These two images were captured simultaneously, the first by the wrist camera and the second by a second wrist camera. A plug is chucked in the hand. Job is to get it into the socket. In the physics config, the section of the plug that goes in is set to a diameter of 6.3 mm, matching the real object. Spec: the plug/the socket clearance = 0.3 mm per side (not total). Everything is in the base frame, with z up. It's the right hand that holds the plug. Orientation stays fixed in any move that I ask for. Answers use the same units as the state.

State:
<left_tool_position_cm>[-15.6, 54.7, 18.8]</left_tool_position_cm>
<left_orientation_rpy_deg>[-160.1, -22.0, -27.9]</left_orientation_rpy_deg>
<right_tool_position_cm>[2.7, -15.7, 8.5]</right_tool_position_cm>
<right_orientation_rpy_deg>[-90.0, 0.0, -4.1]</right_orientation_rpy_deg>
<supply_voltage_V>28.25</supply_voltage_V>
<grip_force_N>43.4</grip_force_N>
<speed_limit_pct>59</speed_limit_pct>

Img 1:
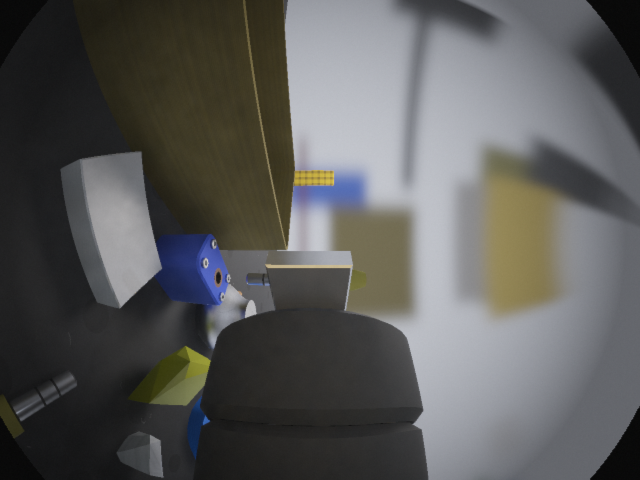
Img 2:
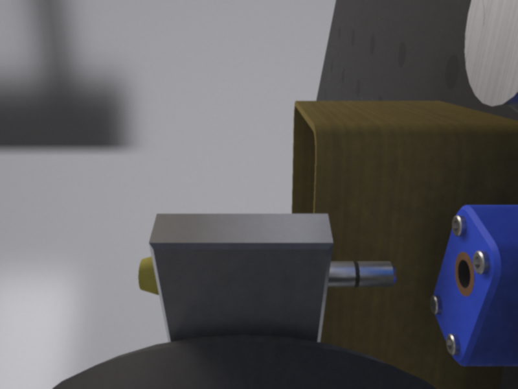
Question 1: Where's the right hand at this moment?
[2.7, -15.7, 8.5]
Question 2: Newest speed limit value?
59%
